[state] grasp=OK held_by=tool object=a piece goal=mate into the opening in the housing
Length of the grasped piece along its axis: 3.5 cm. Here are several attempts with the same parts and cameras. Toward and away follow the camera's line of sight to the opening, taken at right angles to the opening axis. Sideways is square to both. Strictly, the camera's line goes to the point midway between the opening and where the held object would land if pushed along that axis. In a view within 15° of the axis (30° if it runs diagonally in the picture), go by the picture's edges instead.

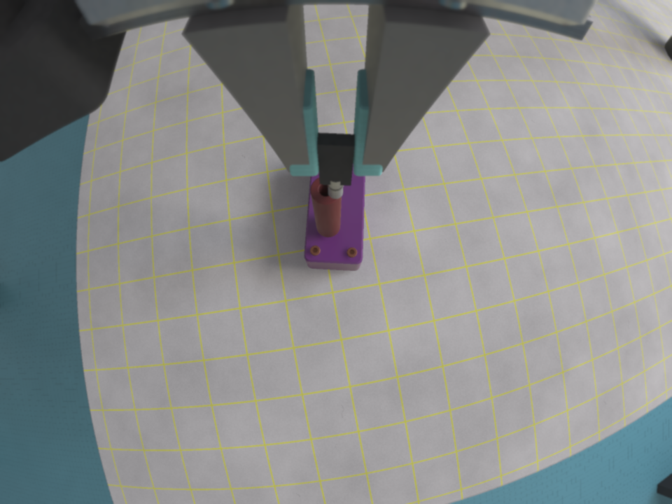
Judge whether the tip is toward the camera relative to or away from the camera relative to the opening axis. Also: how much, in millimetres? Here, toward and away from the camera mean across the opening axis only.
2.7 mm toward

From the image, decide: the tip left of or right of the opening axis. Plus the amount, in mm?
3.5 mm right

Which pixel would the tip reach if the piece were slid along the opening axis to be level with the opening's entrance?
(335, 195)

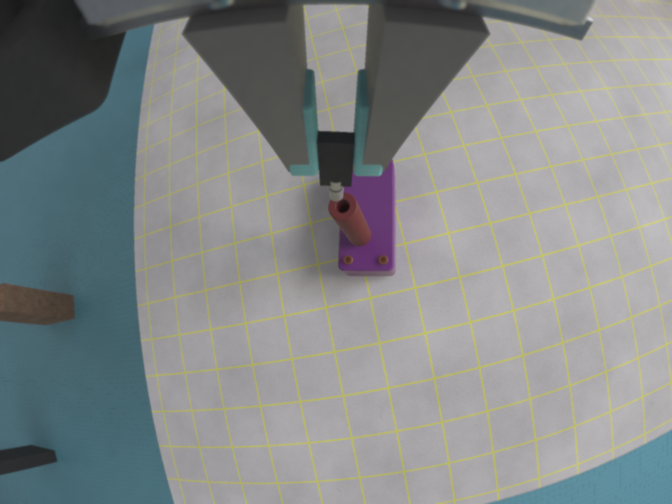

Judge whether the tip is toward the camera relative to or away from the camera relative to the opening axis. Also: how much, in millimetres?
0.0 mm

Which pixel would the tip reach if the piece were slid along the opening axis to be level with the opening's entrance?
(342, 206)

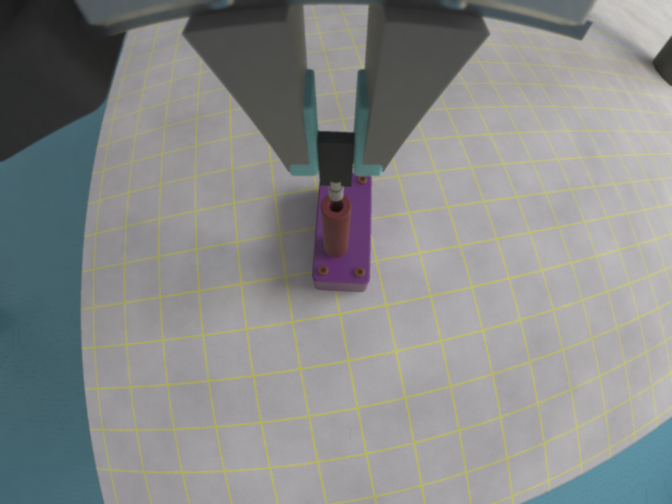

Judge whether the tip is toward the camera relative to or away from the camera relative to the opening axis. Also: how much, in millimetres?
0.0 mm

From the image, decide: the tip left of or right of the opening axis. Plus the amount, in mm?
0.0 mm

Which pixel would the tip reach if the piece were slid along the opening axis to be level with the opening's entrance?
(336, 205)

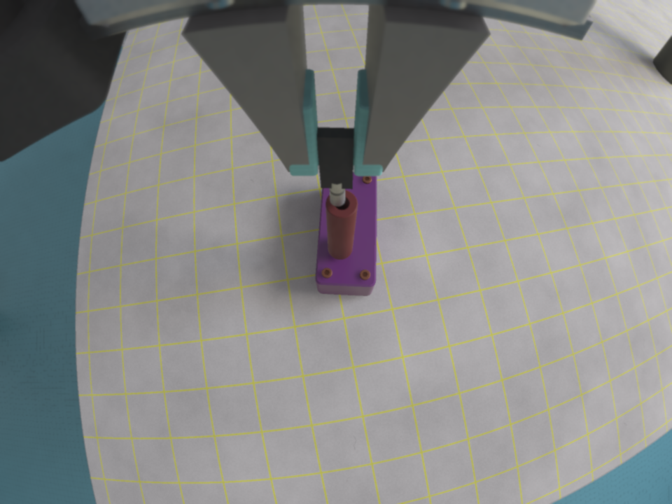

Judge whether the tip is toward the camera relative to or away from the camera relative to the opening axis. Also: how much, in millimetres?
0.2 mm toward

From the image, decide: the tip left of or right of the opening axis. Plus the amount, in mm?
1.5 mm left

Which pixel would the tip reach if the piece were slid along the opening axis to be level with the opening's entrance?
(337, 203)

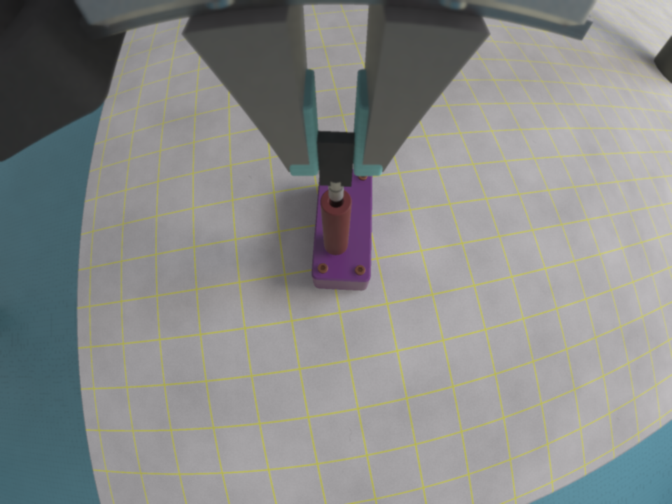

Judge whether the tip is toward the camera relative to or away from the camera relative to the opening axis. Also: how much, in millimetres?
0.0 mm

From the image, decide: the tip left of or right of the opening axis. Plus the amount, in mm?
0.0 mm

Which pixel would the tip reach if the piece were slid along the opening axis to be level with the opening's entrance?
(336, 200)

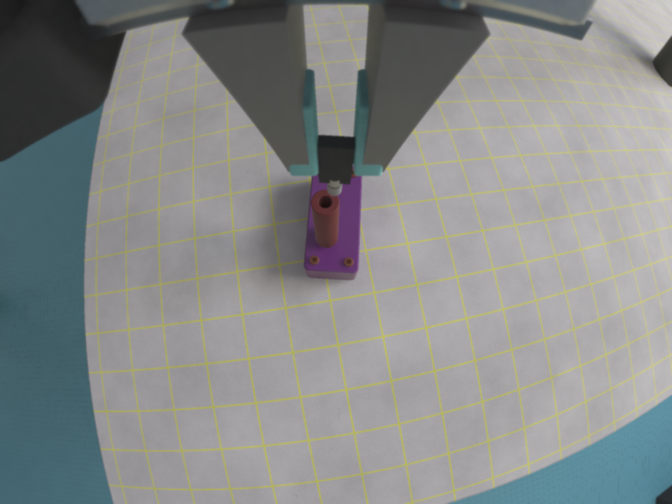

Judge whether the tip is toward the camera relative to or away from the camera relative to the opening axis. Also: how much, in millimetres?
2.6 mm toward

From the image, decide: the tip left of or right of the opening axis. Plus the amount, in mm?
3.6 mm right

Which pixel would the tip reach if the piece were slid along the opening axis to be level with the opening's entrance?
(334, 207)

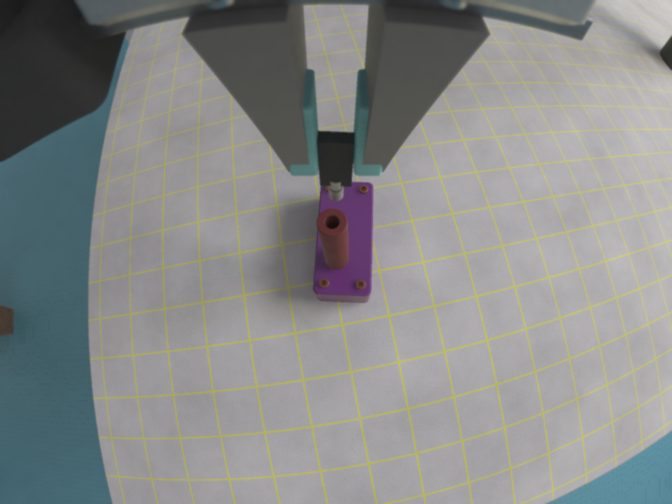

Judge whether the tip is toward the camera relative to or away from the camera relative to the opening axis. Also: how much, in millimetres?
6.5 mm away

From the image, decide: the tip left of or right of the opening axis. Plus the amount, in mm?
2.6 mm right

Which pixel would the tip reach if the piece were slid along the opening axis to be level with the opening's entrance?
(337, 205)

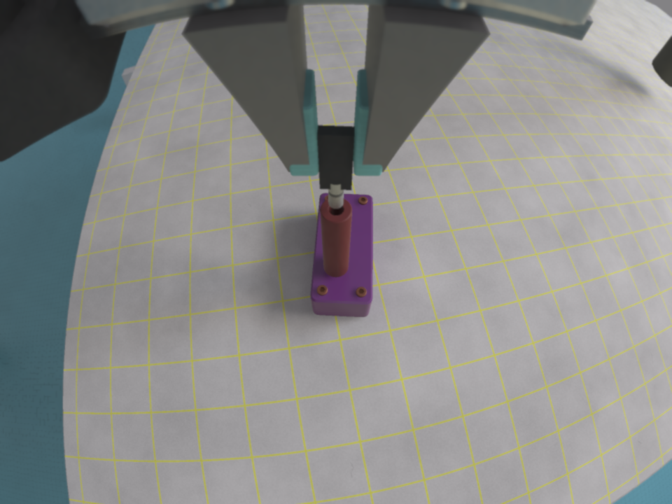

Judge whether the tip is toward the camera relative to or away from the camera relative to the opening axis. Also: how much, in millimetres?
0.1 mm toward

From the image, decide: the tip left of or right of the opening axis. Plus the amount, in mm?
0.1 mm left

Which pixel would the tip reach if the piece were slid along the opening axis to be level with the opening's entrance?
(335, 209)
